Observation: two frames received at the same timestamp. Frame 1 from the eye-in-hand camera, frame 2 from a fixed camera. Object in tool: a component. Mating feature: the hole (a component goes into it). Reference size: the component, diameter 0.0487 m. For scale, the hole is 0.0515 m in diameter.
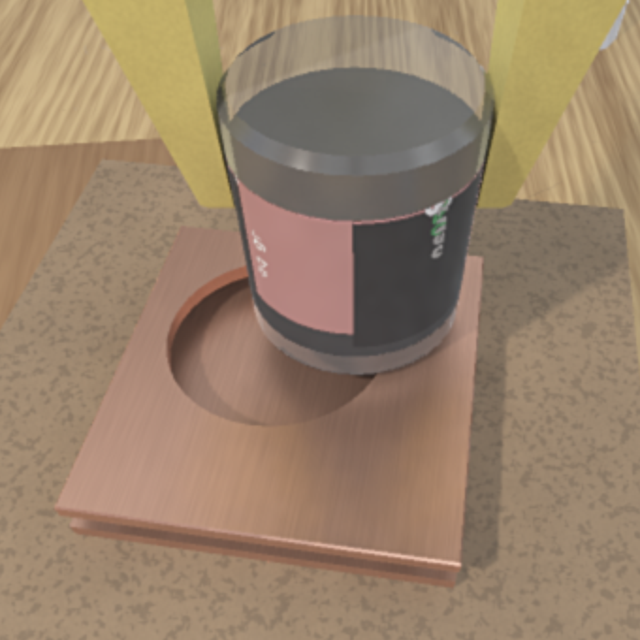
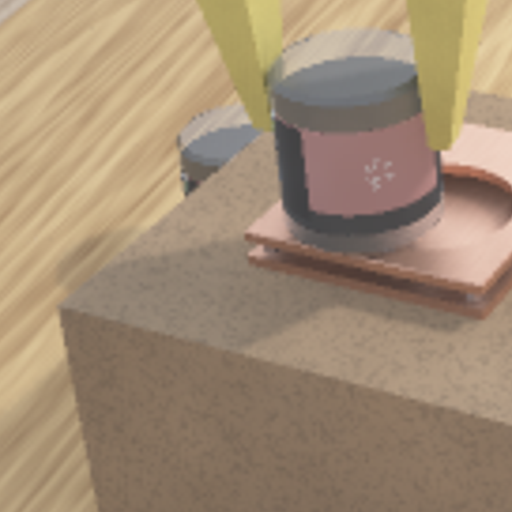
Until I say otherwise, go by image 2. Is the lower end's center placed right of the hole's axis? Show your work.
Lower end at (364, 216), hole at (434, 205)
Gap along the axis ≈ 0.1 mm
Pushed straight in, it lands at (364, 216)
Its miss has a component of 69.8 px left
Scale that way ≈ 3.3 px/mm
Offset = 69.8 / 3.3 = 21.2 mm
=> No
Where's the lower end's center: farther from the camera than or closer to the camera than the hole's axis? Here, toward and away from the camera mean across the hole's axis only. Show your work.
Image 2: lower end at (364, 216), hole at (434, 205)
Image 1: lower end at (355, 301), hole at (277, 336)
Let g be the gap along the axis, d the offset away from image 2's camera, and s the offset to the right in image 2
s ≈ -21.2 mm
In image 2 it looks -1.6 mm out along the axis: 0.86 g + 0.5 d + 0.01 s = -1.6
In image 1 it looks 5.6 mm out along the axis: 0.69 g - 0.71 d - 0.16 s = 5.6
Solving: g = 0.1 mm, d = -3.0 mm
=> Closer
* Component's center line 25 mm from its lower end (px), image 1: (355, 212)
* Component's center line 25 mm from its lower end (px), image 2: (357, 143)
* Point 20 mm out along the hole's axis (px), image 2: (429, 147)
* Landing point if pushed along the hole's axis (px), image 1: (355, 302)
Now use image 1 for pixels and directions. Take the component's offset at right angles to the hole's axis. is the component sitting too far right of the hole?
yes
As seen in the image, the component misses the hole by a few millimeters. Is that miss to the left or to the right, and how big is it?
To the right, 19.2 mm
